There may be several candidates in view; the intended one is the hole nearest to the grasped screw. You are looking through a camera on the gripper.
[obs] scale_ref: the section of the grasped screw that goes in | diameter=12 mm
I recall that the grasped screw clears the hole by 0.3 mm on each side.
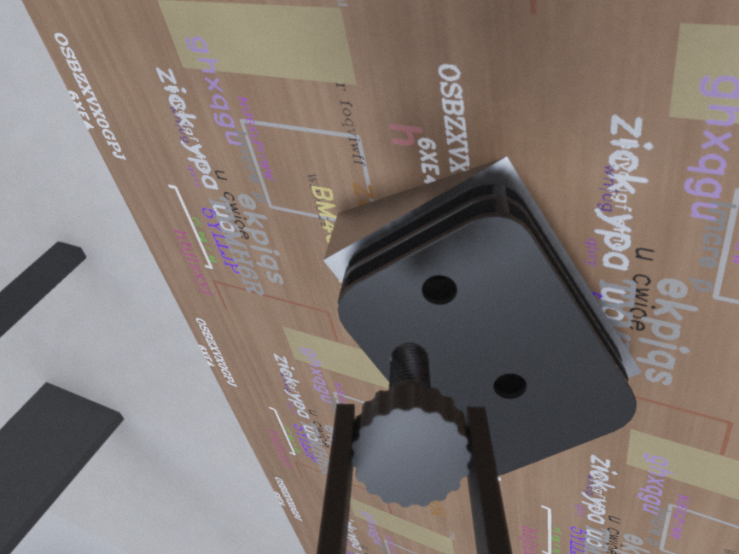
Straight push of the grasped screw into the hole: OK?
No. Swing the grasped screw's rear end 3° to the left and 9° further from the camera, pivoting on its tip. Shift the grasped screw 9 mm to the right and 2 mm further from the camera. Then slide it straight in.
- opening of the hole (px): (439, 290)
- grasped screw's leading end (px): (409, 359)
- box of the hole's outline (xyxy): [421, 275, 457, 304]
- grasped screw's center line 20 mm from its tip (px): (409, 395)
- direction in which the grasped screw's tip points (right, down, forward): [0.04, -0.36, 0.93]
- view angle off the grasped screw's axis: 30°
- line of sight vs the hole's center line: 33°
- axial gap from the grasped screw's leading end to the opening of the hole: 43 mm
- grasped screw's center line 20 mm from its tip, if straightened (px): (406, 404)
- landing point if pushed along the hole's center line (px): (415, 283)
